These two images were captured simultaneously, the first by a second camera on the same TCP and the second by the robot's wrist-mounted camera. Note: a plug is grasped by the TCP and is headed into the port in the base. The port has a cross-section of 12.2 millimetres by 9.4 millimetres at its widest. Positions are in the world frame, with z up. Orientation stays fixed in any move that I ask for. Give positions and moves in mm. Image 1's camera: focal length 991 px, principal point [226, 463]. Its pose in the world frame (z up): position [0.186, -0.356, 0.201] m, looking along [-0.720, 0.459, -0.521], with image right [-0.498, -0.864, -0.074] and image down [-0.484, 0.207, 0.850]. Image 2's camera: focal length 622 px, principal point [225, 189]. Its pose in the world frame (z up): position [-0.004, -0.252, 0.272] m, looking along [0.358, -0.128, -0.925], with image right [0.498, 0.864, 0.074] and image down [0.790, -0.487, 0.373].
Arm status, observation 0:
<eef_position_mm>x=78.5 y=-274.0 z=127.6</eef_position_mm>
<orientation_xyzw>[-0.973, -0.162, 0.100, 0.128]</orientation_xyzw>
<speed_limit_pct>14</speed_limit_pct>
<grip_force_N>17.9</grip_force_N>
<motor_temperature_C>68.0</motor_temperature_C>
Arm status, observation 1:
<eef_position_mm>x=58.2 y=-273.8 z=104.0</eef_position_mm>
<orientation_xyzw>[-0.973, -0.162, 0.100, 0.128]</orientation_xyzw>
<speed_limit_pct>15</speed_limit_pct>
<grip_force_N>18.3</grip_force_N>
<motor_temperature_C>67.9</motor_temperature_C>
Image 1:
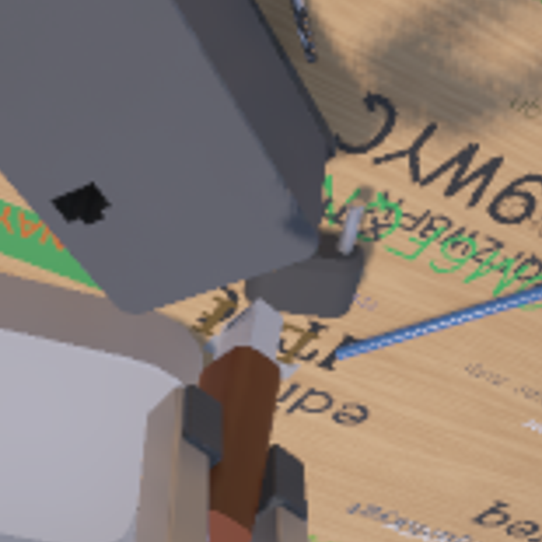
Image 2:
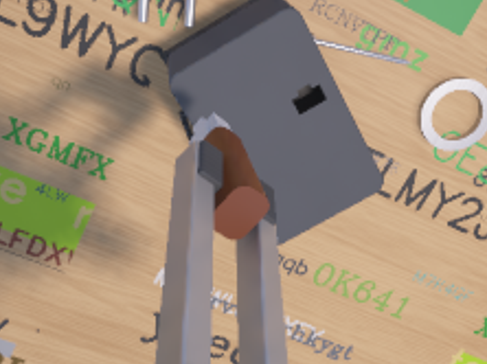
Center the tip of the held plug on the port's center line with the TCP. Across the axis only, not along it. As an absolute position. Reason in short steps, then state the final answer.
Now at x=58.2 y=-273.8 z=104.0
Move by x=21.0 y=35.9 z=-1.7
x: 58.2 + 21.0 = 79.2
y: -273.8 + 35.9 = -237.9
z: 104.0 - 1.7 = 102.3
Answer: x=79.2 y=-237.9 z=102.3
